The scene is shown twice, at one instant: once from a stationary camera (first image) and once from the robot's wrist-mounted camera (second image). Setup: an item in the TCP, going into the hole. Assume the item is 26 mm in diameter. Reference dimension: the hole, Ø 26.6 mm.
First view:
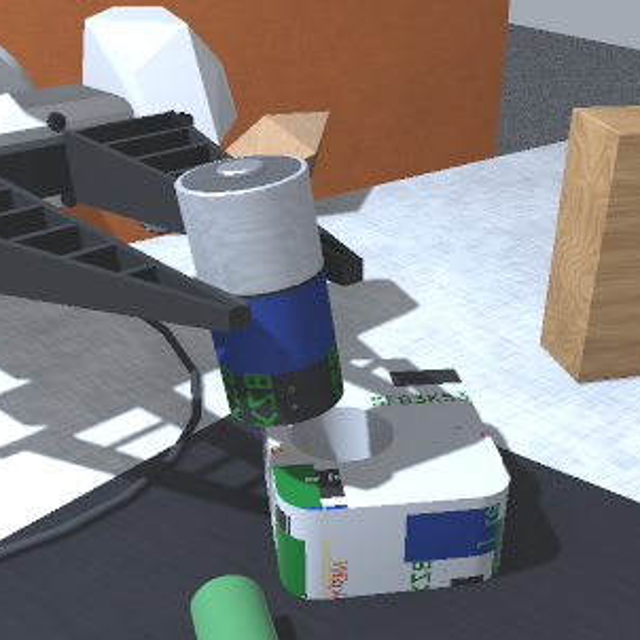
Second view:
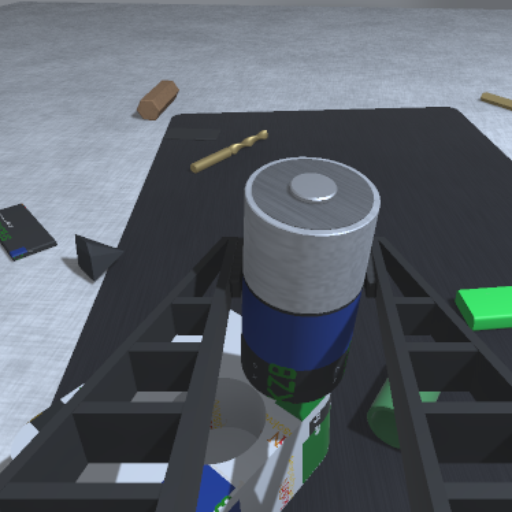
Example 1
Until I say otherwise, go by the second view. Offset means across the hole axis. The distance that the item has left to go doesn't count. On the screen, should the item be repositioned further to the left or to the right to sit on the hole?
It should be repositioned further to the left.

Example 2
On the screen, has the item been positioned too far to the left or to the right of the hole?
It has been positioned too far to the right.

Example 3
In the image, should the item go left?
Yes

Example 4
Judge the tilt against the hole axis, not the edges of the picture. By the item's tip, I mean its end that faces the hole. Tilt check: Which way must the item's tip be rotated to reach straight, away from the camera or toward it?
The tip must be rotated 7.5° toward the camera.

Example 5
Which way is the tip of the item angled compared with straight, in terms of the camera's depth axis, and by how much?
Away from the camera, 7.5°

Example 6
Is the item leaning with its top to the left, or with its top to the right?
Top to the right

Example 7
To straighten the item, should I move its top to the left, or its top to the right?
Top to the left
